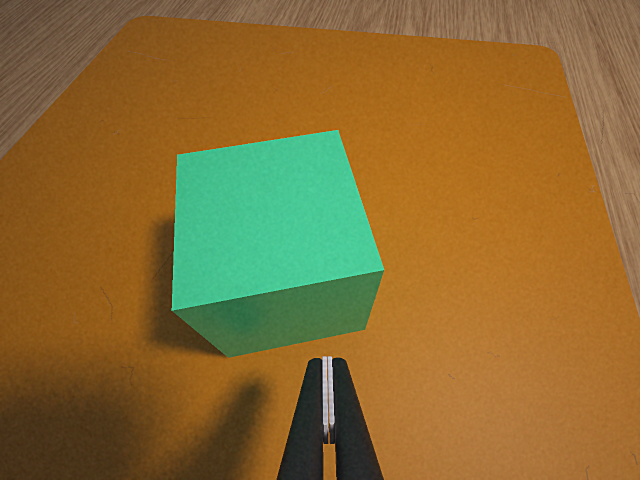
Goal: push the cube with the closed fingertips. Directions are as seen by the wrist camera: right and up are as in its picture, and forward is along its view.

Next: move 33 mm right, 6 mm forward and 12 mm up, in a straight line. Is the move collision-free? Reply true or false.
true
